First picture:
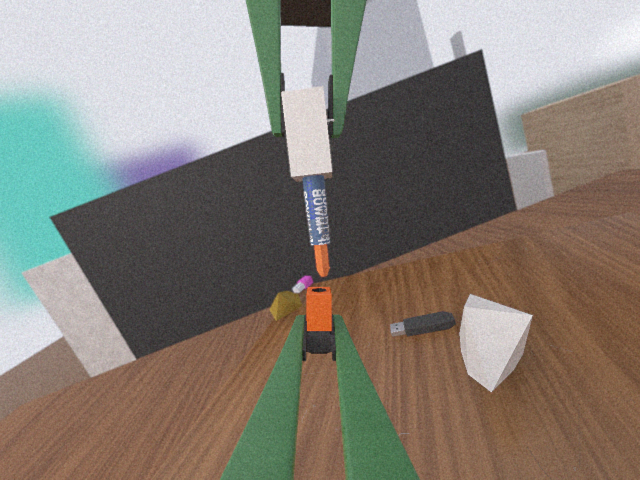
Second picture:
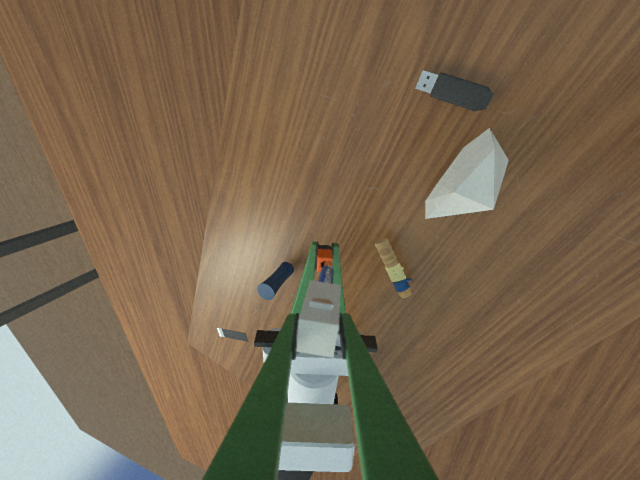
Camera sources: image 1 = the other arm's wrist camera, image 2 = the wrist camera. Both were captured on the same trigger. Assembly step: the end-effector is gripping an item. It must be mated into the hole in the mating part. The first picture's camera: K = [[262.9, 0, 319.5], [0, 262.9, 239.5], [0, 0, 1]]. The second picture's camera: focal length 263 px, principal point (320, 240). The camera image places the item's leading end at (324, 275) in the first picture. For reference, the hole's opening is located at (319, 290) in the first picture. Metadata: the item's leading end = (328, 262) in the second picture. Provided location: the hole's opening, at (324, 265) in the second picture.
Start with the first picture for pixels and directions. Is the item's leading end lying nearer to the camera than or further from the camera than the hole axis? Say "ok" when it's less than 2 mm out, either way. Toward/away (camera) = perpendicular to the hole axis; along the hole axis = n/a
Further

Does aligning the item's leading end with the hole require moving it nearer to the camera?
Yes

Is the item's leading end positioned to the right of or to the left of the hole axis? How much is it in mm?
Right, 2 mm

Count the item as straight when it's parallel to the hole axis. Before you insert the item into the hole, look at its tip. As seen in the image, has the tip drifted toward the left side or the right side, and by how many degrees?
The right side, 6.1 degrees

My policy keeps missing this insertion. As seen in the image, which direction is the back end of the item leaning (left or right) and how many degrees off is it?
Left, 6.1 degrees

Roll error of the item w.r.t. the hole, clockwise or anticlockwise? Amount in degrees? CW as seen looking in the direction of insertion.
Can't tell exactly from this view: somewhere between 13.0° clockwise and 17.0° anticlockwise. I'd look again from closer, or from another side.
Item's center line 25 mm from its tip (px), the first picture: (317, 213)
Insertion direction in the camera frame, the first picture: [0.00, 1.00, 0.09]
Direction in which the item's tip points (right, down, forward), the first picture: [0.11, 0.99, 0.10]
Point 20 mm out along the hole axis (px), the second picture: (325, 280)
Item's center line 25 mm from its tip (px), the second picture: (325, 282)
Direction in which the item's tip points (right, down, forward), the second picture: [0.10, -0.34, 0.93]
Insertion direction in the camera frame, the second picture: [-0.01, -0.35, 0.94]
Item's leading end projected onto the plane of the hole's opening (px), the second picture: (328, 259)
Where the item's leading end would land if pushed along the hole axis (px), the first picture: (324, 287)
